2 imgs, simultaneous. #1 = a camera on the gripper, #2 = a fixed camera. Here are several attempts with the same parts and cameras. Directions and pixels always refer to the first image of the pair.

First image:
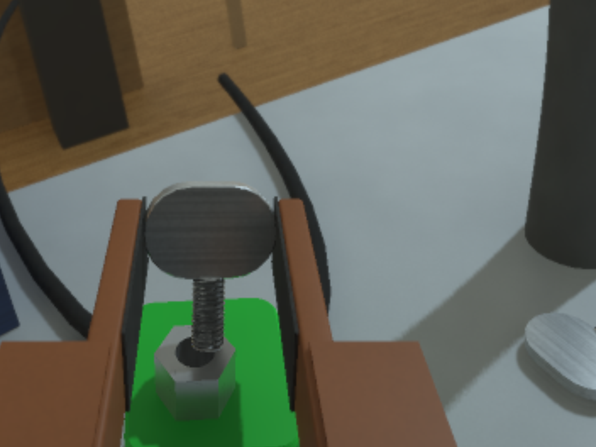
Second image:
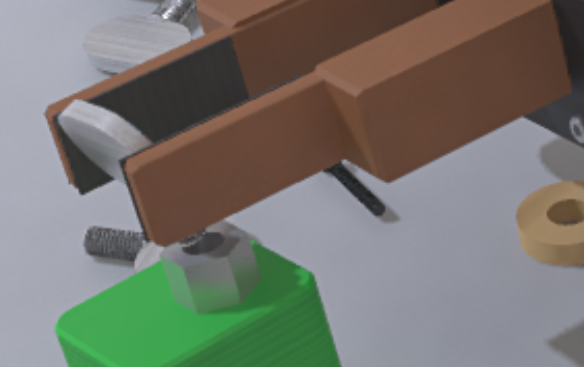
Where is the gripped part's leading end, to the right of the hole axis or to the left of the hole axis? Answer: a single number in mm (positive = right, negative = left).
2
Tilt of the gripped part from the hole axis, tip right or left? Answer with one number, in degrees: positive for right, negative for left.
-2
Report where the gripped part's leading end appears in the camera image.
(207, 345)
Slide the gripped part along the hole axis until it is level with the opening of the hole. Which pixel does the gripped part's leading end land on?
(207, 349)

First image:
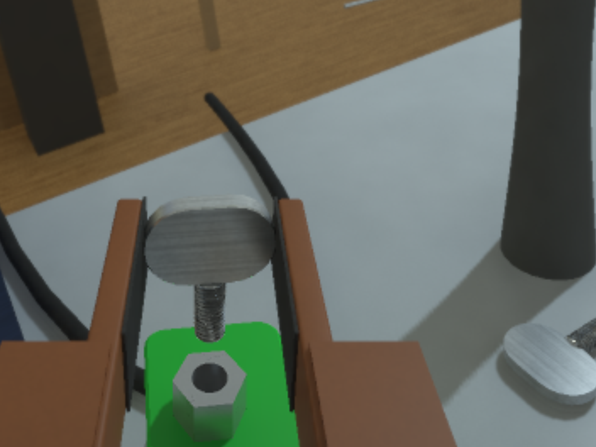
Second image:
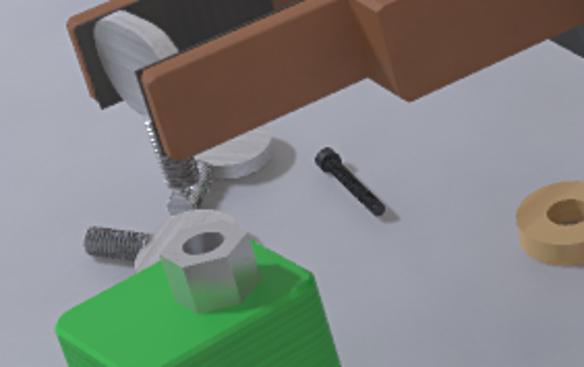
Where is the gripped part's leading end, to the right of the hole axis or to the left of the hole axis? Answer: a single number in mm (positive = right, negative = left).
0
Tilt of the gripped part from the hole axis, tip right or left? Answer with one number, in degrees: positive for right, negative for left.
0
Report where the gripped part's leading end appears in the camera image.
(209, 331)
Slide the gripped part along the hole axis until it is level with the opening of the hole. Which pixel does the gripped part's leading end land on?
(209, 377)

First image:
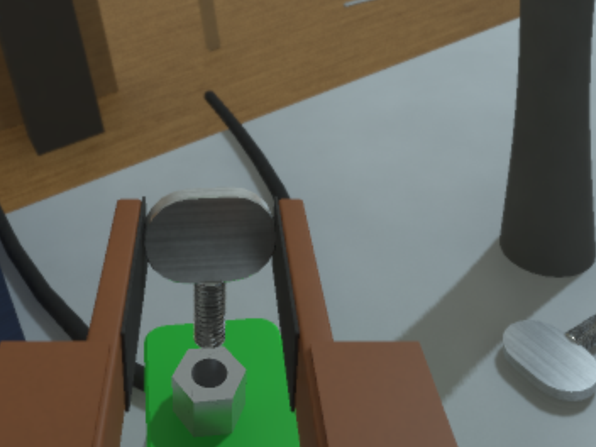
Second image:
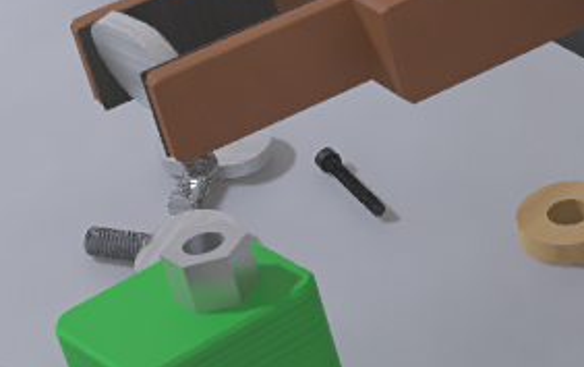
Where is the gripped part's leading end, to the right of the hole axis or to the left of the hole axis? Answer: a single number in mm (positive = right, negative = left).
0
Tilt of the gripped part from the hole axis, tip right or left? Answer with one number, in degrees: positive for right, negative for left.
0
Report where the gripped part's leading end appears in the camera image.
(209, 339)
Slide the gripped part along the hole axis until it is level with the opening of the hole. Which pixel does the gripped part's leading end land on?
(209, 388)

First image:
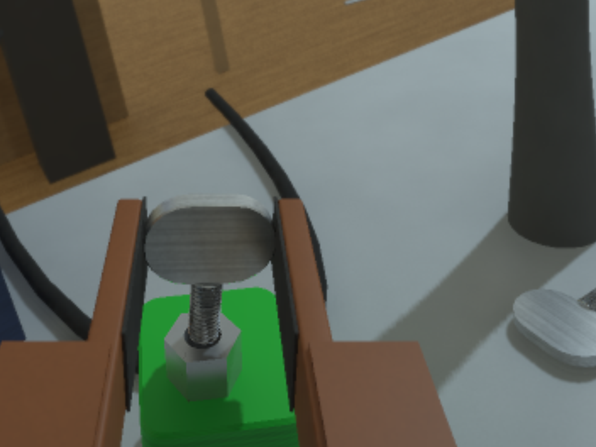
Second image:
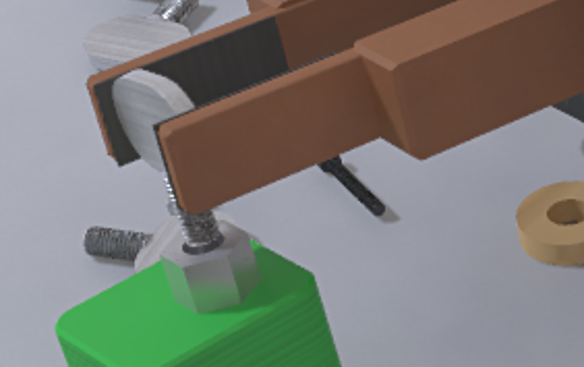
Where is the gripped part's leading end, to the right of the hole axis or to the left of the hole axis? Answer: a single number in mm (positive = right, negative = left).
0
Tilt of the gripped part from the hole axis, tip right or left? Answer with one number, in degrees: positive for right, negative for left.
-5
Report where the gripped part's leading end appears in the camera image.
(203, 333)
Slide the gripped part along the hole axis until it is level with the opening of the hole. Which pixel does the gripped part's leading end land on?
(203, 336)

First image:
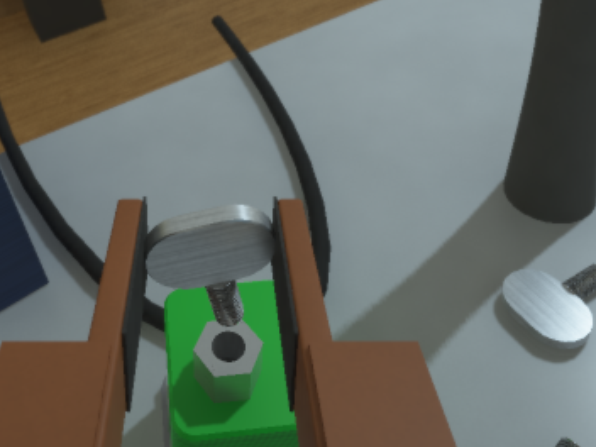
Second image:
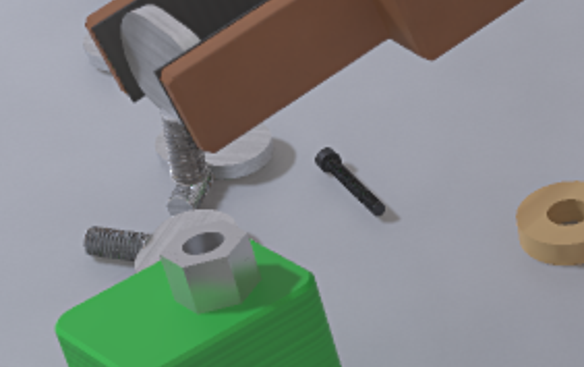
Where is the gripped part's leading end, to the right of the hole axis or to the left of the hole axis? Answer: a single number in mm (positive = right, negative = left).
0
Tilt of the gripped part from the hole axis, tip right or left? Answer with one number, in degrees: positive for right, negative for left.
10
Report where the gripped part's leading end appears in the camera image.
(229, 313)
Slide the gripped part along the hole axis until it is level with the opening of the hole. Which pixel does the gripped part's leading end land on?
(228, 351)
